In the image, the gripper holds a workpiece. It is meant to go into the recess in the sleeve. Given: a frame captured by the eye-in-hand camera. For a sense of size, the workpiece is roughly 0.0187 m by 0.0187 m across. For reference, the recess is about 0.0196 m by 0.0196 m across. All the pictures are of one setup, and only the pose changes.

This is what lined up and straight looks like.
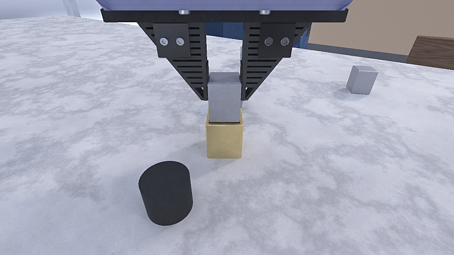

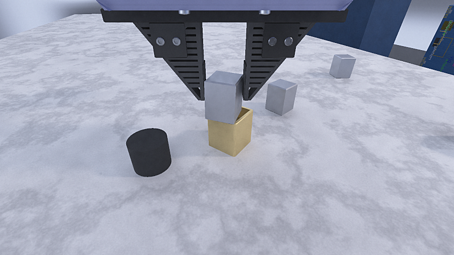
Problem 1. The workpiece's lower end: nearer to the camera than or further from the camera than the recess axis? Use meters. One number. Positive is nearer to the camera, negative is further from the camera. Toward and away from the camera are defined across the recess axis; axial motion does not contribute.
0.0058

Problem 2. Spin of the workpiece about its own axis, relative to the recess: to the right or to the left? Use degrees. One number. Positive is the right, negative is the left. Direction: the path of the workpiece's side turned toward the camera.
17

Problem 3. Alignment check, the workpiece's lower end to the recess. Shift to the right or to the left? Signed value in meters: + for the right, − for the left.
0.0044

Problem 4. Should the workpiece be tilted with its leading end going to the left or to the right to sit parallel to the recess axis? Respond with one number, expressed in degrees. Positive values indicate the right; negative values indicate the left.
2

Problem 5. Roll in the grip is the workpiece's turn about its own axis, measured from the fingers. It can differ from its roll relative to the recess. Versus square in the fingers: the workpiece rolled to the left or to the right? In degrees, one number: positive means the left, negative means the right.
18
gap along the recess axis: 0.0005 m

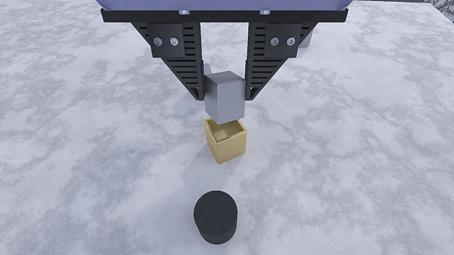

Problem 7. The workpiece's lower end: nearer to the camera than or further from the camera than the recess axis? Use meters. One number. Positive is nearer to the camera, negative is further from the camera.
0.0000

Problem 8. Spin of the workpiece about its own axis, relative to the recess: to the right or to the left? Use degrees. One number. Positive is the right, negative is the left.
3

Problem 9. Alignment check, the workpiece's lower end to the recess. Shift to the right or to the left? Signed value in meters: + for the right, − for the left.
0.0001

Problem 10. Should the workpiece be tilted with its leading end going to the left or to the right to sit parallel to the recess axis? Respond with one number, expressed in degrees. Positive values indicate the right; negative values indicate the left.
2

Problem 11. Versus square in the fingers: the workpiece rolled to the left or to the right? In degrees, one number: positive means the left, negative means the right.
-28
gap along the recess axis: 0.0101 m

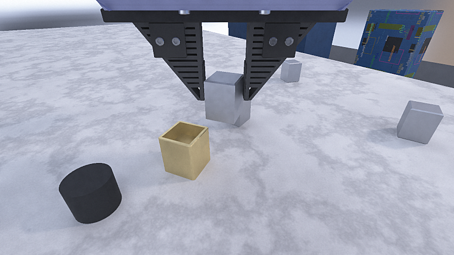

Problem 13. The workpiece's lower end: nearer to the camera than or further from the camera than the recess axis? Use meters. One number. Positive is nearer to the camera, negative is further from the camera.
-0.0070

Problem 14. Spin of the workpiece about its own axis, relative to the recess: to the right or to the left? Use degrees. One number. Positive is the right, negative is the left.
3

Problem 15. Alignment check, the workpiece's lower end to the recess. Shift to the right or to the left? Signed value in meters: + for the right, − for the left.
-0.0267

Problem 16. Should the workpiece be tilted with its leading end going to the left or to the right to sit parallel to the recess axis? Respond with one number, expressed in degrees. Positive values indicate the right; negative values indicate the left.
1

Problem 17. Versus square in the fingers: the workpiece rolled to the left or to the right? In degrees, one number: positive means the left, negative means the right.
20
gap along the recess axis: 0.0062 m

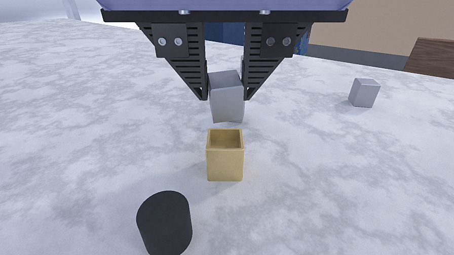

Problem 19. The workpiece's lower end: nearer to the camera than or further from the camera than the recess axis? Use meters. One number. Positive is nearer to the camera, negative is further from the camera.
-0.0133

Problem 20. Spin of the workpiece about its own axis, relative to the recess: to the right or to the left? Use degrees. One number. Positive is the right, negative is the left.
10

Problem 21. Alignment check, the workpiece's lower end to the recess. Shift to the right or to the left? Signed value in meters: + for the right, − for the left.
-0.0004

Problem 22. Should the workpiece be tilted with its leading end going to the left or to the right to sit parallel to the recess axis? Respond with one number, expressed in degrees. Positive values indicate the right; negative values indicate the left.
-2

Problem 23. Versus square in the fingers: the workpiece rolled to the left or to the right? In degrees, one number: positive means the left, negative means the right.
-10
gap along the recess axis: 0.0113 m

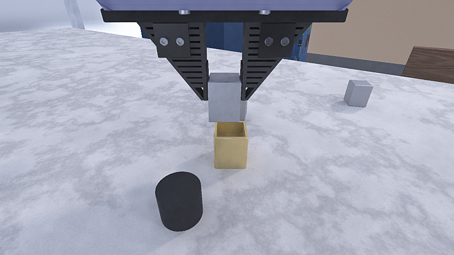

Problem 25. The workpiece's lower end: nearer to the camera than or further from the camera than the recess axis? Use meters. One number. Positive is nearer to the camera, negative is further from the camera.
0.0064

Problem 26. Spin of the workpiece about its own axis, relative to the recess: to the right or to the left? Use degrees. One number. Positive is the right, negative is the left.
0

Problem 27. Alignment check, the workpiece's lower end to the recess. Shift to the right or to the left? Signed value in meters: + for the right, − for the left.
0.0044

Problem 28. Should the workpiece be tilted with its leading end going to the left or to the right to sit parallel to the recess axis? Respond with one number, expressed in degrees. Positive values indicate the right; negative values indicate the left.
1

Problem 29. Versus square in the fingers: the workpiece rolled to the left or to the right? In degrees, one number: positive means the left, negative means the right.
0
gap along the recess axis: 0.0138 m

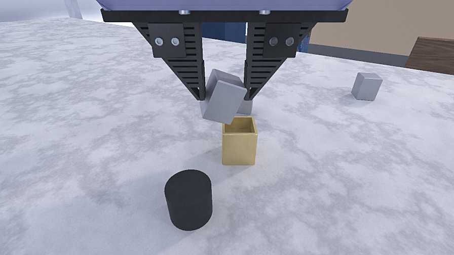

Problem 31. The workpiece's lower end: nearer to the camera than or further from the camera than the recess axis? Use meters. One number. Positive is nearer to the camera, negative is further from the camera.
0.0032

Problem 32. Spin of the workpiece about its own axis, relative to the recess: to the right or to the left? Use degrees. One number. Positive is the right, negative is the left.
12

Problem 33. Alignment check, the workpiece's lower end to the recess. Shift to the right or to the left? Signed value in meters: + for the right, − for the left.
0.0168

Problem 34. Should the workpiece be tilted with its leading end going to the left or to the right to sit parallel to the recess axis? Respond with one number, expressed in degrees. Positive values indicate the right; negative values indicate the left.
23

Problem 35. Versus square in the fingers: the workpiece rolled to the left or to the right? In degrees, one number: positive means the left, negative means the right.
-12
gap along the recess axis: 0.0100 m
